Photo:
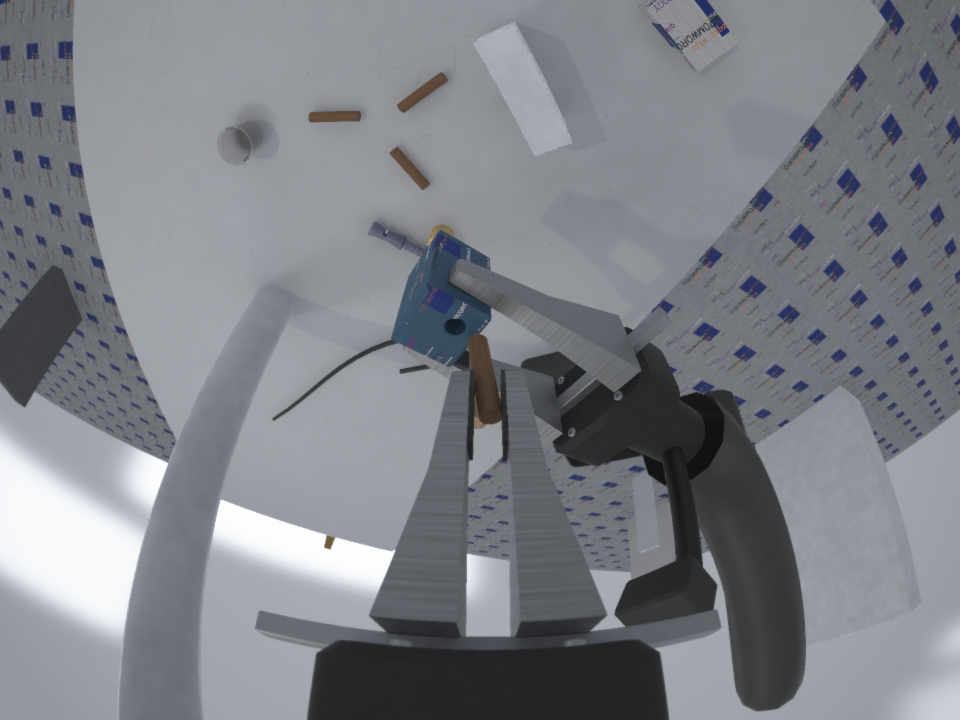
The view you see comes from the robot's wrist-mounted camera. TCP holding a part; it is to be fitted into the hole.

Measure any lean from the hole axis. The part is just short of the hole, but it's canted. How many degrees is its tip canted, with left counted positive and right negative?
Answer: +7.6°
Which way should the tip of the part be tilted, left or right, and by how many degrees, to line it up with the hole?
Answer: Right, 7.6 degrees
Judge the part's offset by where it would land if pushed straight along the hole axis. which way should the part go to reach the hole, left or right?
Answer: left
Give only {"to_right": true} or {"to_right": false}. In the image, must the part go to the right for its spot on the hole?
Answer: {"to_right": false}
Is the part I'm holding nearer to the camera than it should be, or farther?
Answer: It's farther than it should be.
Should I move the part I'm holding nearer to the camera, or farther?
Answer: I should move it nearer.
